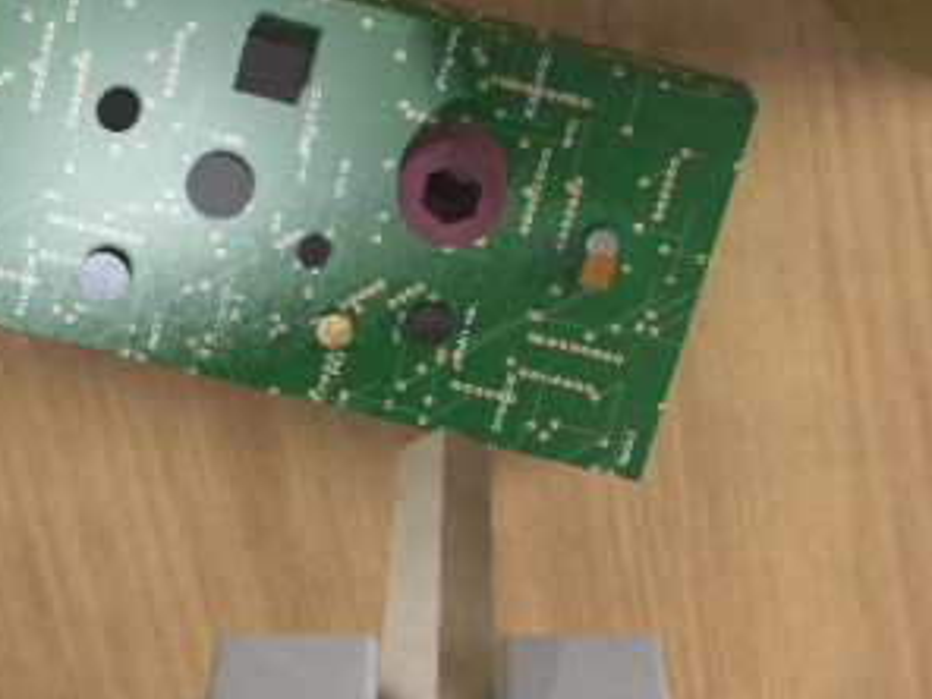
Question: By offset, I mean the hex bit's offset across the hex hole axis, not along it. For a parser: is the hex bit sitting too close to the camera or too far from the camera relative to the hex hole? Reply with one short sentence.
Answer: It is too close to the camera.
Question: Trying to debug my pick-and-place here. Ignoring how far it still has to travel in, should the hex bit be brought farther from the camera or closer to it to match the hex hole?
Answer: Farther
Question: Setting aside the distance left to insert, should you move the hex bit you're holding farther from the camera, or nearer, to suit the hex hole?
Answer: Farther
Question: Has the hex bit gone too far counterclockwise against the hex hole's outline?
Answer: Yes
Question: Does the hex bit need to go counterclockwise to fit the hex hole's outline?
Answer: No
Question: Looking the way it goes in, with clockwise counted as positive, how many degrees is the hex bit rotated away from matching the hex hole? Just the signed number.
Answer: -15
